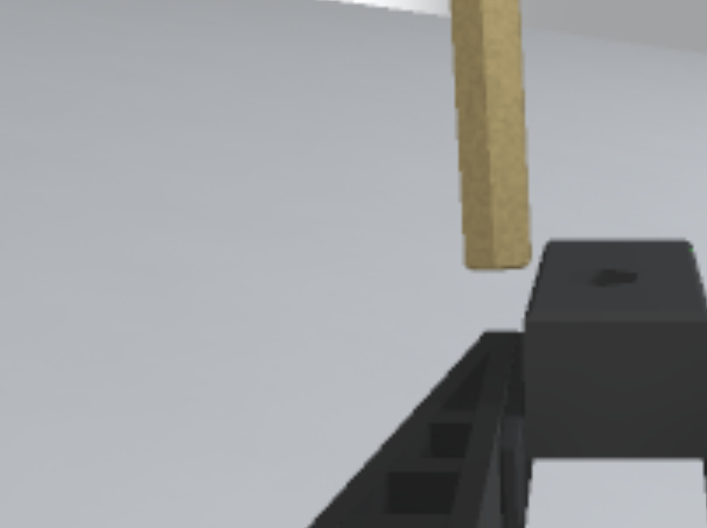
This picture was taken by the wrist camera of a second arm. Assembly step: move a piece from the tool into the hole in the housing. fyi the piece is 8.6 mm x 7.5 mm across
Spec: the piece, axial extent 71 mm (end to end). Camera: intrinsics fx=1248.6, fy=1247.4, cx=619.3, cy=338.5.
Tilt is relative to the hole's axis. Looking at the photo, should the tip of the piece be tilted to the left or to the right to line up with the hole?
To the left.
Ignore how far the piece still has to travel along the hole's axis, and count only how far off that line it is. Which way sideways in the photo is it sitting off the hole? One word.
left
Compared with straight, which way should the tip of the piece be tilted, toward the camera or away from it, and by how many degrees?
Away from the camera, 6°
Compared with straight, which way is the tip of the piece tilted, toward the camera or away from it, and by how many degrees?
Toward the camera, 6°
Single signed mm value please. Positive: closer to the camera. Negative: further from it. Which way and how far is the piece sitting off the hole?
-3.4
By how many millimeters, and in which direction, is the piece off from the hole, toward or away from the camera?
3.4 mm away from the camera
